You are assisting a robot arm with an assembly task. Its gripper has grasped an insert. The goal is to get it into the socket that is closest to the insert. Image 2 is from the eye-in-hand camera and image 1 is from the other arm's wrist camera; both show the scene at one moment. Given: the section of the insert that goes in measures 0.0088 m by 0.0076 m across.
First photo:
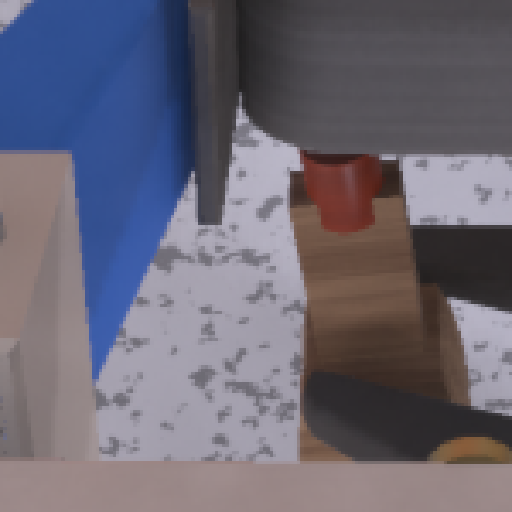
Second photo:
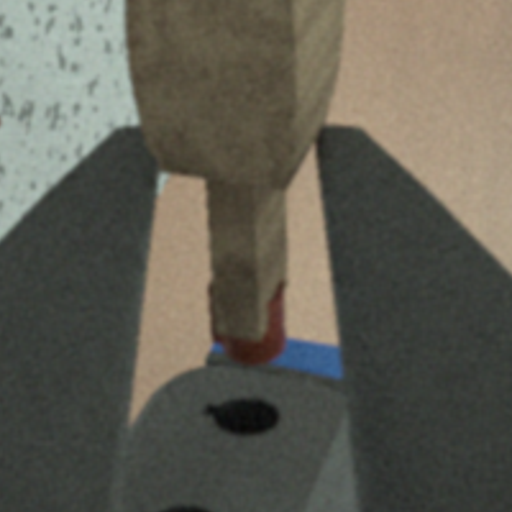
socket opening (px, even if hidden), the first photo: [372, 78]
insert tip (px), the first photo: [337, 140]
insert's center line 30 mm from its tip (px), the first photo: [376, 359]
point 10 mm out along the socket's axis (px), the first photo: [371, 160]
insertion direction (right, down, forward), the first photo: [0.03, -0.84, -0.54]
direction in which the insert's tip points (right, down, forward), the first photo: [-0.11, -0.84, -0.53]
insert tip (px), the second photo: [254, 345]
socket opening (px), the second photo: [246, 416]
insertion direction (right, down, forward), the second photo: [0.00, 0.93, 0.37]
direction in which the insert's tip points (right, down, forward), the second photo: [0.04, 0.87, 0.49]
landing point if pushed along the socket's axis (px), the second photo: [253, 401]
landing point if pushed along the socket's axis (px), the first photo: [337, 77]
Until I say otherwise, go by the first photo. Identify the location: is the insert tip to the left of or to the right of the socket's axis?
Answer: left
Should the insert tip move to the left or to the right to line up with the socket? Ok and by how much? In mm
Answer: right, 3.3 mm
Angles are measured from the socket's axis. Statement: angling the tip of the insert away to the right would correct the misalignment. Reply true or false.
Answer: true
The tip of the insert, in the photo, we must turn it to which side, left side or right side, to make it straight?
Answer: right
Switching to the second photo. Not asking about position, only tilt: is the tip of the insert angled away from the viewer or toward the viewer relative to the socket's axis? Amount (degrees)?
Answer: away, 8 deg
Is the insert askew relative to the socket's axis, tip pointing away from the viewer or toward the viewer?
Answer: away
